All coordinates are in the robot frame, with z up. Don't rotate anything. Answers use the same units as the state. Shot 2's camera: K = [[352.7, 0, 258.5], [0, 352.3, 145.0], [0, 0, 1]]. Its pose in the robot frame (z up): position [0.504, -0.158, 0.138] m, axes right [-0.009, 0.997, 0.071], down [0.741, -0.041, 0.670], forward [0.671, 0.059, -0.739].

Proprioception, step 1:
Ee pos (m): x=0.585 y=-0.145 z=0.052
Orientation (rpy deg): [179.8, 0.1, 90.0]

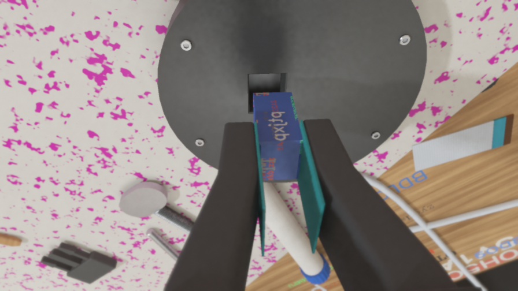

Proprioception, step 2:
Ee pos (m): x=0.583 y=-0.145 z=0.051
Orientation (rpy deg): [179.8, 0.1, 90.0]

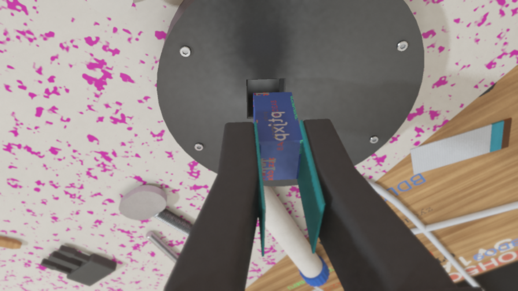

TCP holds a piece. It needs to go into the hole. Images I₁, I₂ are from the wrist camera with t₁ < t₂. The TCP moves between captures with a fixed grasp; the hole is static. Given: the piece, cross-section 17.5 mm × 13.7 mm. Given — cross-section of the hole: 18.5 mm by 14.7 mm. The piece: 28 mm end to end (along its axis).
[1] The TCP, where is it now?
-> x=0.583 y=-0.145 z=0.051

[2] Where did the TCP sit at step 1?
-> x=0.585 y=-0.145 z=0.052

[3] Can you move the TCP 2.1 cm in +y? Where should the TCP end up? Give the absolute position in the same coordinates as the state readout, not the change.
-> x=0.583 y=-0.124 z=0.051
